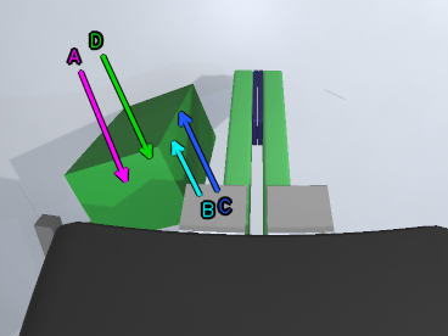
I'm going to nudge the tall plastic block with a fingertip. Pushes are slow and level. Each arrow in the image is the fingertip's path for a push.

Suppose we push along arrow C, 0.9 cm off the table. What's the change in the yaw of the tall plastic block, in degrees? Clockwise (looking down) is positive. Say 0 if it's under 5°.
-37
